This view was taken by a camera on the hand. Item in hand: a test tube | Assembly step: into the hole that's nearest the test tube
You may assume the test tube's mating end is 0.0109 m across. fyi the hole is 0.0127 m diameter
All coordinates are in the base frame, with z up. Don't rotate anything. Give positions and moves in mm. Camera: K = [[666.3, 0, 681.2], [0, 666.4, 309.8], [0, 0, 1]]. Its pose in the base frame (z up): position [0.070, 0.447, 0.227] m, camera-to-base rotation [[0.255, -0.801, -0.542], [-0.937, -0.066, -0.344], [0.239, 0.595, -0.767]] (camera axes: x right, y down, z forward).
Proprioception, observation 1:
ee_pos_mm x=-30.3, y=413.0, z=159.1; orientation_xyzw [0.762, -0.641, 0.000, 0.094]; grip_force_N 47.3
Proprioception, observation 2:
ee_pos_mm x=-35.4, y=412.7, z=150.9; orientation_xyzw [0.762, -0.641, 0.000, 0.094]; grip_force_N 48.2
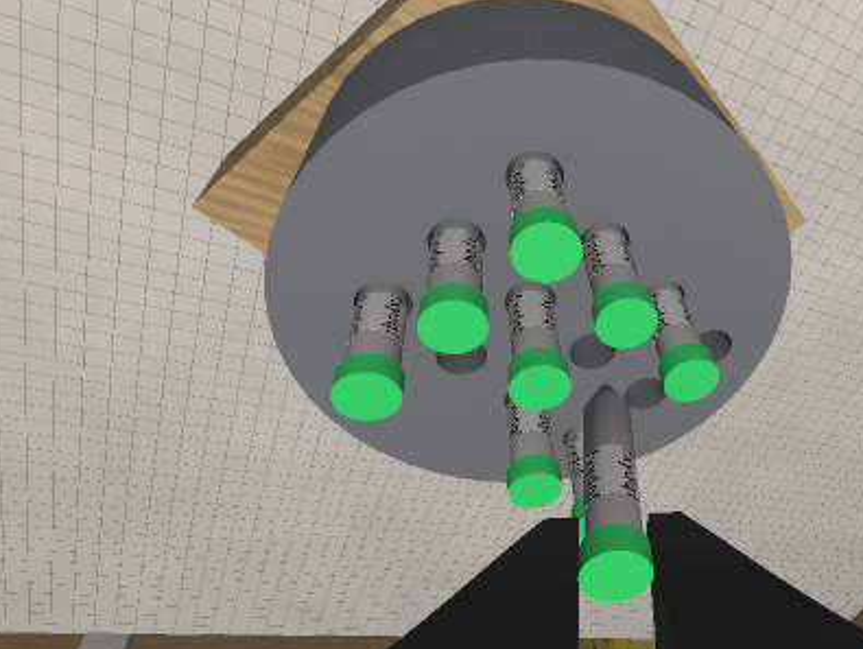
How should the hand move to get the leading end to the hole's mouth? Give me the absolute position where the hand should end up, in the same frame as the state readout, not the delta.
x=-39.0, y=412.6, z=132.4

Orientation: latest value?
[0.762, -0.641, 0.000, 0.094]

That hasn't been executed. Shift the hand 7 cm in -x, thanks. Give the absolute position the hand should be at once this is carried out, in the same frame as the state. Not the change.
x=-105.4, y=412.7, z=150.9

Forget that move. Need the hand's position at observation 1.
x=-30.3, y=413.0, z=159.1

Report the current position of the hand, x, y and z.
x=-35.4, y=412.7, z=150.9
